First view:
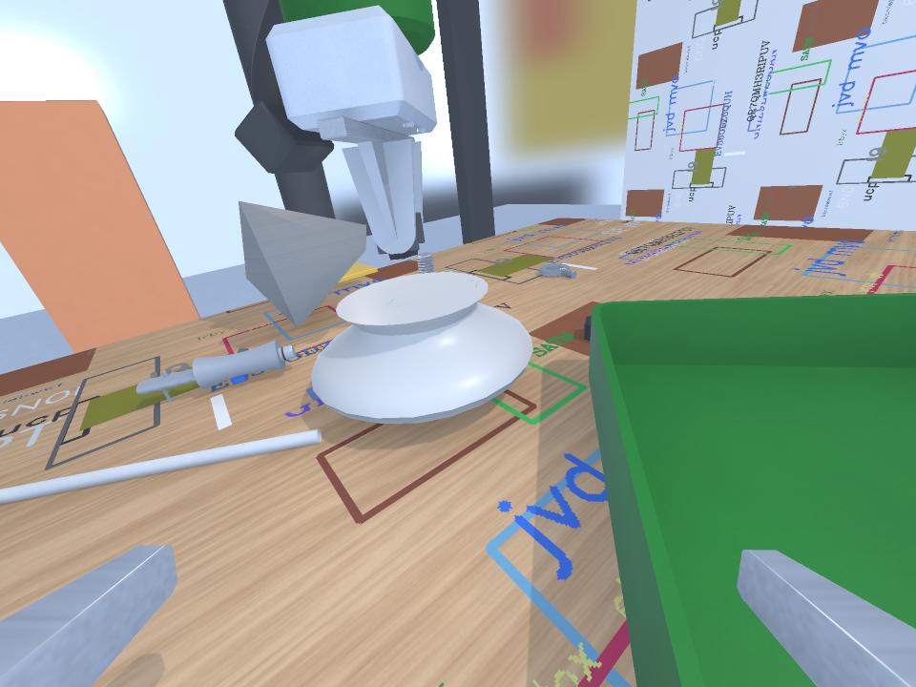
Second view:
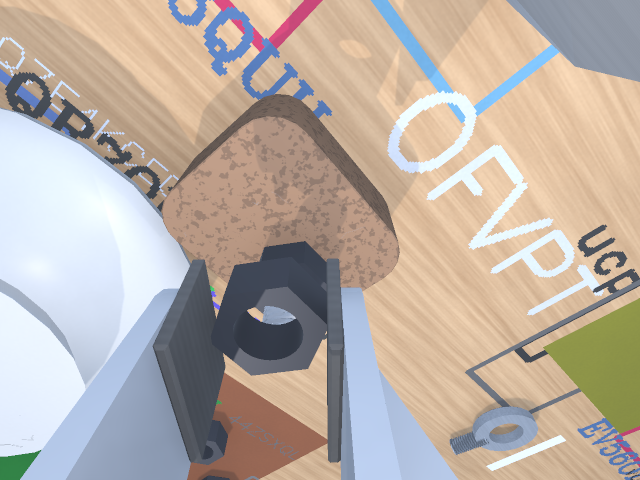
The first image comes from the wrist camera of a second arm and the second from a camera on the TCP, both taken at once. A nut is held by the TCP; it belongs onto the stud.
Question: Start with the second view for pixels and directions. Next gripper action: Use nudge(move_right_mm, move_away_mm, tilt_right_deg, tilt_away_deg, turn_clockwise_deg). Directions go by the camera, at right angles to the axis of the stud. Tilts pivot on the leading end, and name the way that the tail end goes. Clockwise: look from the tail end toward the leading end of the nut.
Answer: nudge(2.8, 11.0, 1, 4, 0)
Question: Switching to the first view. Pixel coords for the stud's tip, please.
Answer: [424, 254]
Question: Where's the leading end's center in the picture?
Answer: [404, 255]
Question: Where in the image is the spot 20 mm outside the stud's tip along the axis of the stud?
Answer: [418, 218]
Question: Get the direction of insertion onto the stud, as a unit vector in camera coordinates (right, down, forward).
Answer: [0.12, 0.89, 0.44]
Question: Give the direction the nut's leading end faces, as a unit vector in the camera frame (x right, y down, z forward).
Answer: [0.18, 0.88, 0.43]
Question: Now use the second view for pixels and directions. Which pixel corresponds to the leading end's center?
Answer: [274, 300]
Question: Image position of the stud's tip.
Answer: [284, 344]
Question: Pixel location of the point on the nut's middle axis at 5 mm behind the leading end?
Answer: [270, 319]
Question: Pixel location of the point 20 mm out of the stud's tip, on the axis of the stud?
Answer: [273, 449]
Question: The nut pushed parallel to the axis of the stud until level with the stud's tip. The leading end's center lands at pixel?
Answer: [274, 297]
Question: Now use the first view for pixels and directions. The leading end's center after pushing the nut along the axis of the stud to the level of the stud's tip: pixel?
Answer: [404, 256]
